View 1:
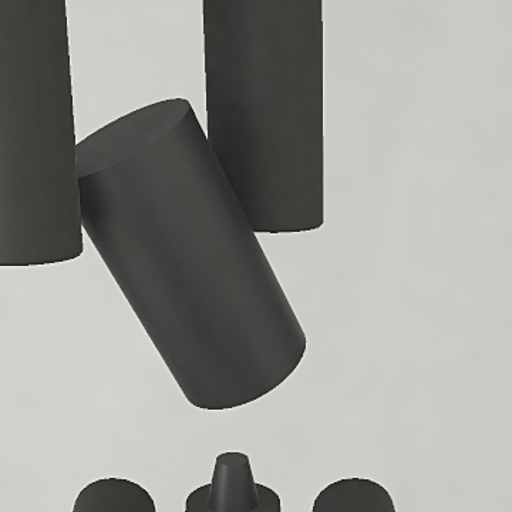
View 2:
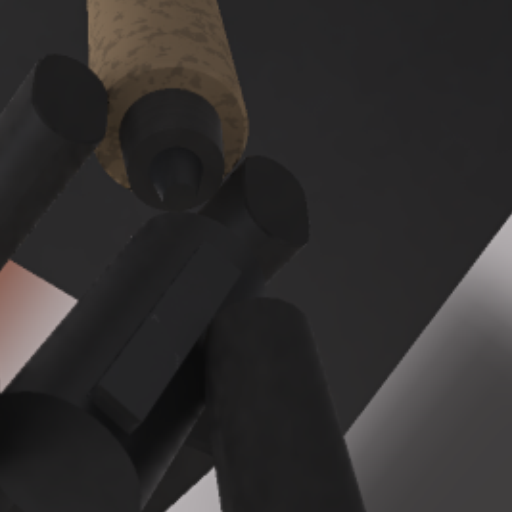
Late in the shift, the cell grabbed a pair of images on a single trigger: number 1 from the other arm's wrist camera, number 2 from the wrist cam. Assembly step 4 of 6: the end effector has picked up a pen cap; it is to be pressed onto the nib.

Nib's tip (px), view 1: [232, 458]
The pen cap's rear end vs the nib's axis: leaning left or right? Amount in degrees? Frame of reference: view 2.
27.8° left
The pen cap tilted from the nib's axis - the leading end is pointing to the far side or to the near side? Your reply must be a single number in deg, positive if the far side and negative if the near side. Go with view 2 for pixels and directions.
5.1
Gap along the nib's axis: 14 mm
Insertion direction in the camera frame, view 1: [0.01, 0.96, 0.27]
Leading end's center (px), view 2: [197, 274]
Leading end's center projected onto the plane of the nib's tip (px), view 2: [186, 209]
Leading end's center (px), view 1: [244, 364]
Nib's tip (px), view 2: [179, 197]
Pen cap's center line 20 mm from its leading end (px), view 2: [126, 373]
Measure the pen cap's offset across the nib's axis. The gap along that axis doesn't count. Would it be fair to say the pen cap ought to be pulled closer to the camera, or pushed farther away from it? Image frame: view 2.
pulled
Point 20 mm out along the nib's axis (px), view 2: [193, 290]
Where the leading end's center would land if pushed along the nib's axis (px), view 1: [245, 462]
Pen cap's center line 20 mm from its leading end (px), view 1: [178, 244]
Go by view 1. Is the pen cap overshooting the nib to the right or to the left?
right
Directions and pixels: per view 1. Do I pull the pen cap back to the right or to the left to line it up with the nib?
left
